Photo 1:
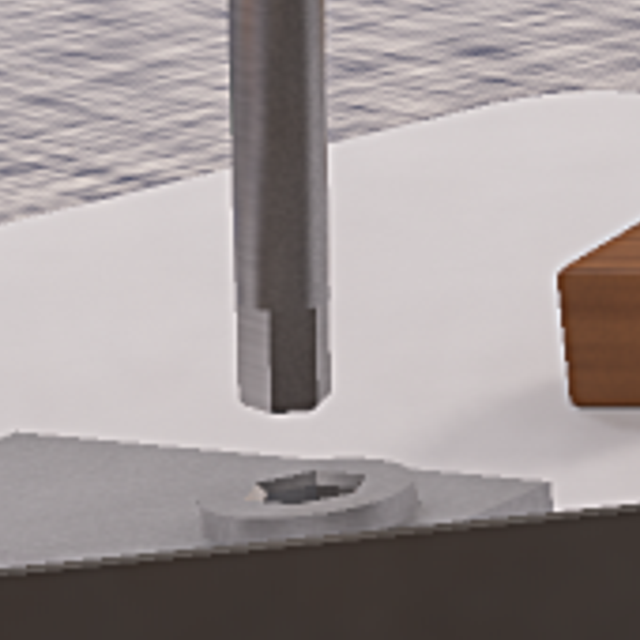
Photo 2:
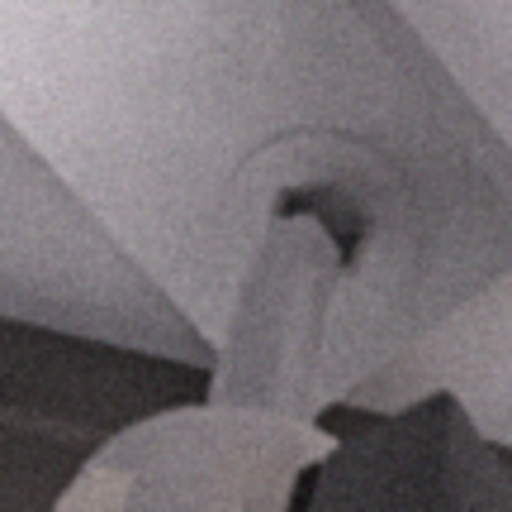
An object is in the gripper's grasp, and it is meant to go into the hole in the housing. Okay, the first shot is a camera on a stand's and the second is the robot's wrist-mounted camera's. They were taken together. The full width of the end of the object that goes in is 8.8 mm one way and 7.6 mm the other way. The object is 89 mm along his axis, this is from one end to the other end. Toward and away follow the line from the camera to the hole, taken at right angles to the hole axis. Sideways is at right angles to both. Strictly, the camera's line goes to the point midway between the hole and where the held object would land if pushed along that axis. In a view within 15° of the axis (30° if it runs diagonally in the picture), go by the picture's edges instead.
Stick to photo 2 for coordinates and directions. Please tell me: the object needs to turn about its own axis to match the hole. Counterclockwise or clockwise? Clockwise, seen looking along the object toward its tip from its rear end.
Counterclockwise
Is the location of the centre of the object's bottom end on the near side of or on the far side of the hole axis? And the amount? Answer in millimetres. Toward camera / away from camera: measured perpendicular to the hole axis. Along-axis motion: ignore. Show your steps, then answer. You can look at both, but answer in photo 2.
Photo 2: tip at [295, 250], hole at [317, 233]
Photo 1: tip at [285, 402], hole at [305, 487]
Let g be the gap along the axis, d the offset away from photo 2's camera, and s the offset to the right in photo 2
s ≈ -1.2 mm
In photo 2 it looks 2.4 mm out along the axis: 0.38 g + 0.92 d + 0.01 s = 2.4
In photo 1 it looks 8.0 mm out along the axis: 0.97 g - 0.24 d - 0.07 s = 8.0
Solving: g = 8.0 mm, d = -0.7 mm
Answer: Near side, 0.7 mm
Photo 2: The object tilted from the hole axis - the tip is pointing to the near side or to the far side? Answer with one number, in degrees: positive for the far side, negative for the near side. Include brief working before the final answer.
Tip at [295, 250]
30 mm back along its center line: [260, 412]
If it were straight, that would be at [227, 382]
The difference has a component of 13.8 px to the far side
At about 11.04 px/mm, that's 13.8 / 11.04 = 1.3 mm
Its rear end leans asin(1.3 / 30) = 2° that way, so its tip points to the near side
Answer: -2
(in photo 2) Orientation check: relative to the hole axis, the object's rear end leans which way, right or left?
Right
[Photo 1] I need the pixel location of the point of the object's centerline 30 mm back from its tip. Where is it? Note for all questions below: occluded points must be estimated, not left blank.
[277, 83]
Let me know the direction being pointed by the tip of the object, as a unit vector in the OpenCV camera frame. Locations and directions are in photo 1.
[-0.01, 0.91, 0.41]
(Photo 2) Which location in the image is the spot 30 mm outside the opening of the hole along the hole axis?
[257, 355]
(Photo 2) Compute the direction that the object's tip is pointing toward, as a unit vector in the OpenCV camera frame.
[-0.02, -0.46, 0.89]
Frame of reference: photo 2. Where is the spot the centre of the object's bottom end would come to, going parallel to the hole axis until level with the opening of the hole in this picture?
[309, 222]
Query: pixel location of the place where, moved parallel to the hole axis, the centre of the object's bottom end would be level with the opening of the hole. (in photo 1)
[295, 485]
